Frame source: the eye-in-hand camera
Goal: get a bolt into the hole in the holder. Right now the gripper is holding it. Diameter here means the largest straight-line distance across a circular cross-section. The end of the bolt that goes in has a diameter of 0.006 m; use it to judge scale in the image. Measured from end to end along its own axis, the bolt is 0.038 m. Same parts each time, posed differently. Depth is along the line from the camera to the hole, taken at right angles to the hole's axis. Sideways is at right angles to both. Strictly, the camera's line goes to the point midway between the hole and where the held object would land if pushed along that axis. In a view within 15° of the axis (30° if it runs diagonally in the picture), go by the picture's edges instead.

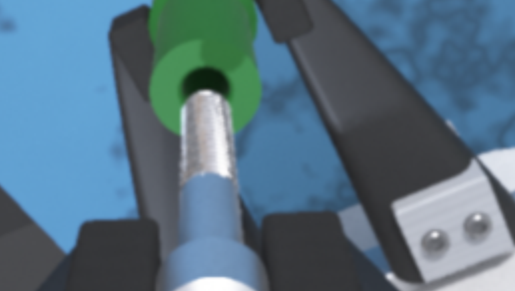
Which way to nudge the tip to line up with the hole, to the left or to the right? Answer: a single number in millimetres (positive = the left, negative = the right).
0.0
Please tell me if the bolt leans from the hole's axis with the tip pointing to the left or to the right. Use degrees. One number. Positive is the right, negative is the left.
0
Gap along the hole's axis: 6.1 mm

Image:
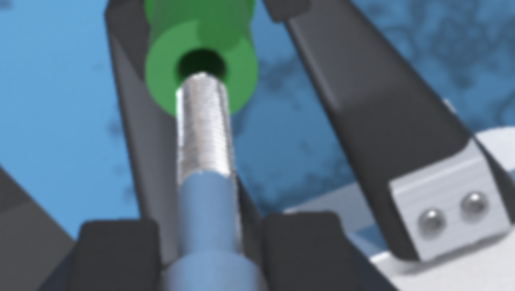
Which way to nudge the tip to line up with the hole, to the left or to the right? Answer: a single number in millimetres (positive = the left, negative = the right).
0.0
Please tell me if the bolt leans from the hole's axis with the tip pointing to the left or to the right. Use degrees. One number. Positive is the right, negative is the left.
-1
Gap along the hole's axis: 6.4 mm

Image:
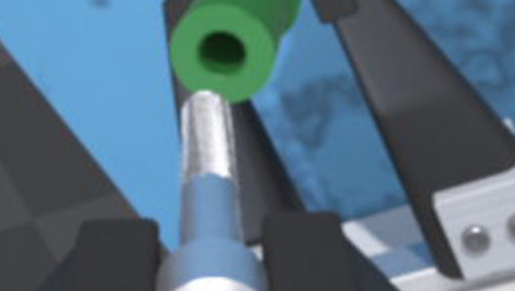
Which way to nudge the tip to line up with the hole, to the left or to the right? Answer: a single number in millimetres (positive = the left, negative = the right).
1.2
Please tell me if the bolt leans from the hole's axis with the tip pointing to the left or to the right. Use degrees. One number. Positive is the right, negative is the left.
-11
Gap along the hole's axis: 12.5 mm

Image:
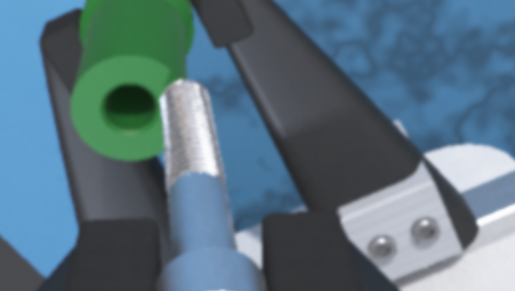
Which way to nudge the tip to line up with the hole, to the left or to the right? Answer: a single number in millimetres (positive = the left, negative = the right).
6.6
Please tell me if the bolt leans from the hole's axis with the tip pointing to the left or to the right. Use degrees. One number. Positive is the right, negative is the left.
-2
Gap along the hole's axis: 1.2 mm

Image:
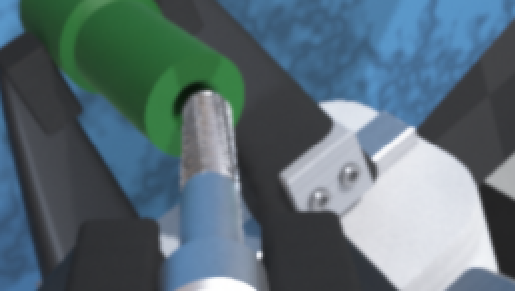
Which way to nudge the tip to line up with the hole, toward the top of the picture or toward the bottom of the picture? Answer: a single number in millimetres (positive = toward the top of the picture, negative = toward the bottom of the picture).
-0.2
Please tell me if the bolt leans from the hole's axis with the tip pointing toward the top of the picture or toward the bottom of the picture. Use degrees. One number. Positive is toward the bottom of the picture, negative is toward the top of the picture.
-20
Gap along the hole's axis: 4.1 mm

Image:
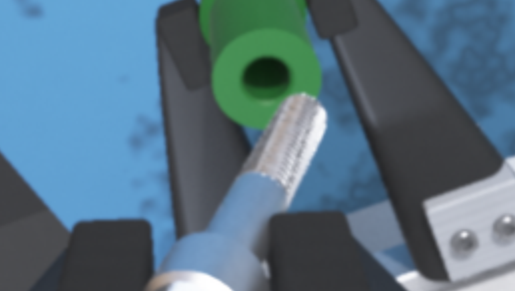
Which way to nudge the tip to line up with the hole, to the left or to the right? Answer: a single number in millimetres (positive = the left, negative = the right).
3.2
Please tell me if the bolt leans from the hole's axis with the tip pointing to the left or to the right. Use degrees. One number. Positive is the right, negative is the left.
19
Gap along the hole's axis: 9.5 mm

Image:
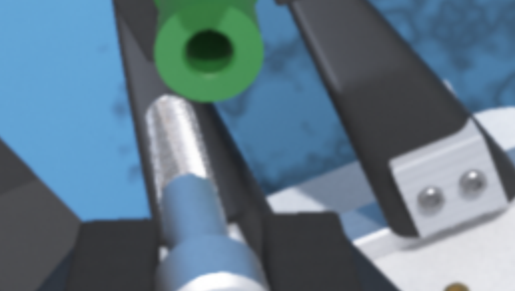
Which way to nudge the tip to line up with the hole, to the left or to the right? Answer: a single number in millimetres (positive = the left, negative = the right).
-4.9
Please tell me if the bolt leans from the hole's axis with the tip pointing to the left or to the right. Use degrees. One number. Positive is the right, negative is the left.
-7
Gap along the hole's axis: 10.2 mm

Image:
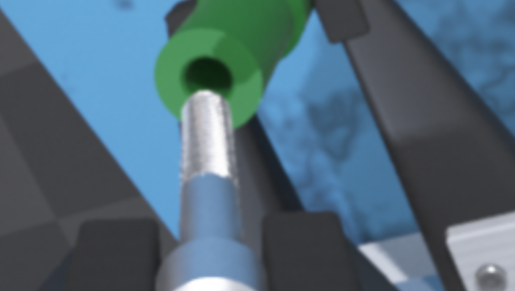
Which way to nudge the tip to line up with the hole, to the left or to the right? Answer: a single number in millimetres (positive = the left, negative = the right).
1.3
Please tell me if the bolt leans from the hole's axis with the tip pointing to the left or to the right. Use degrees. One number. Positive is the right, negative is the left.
-16
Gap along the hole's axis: 5.2 mm
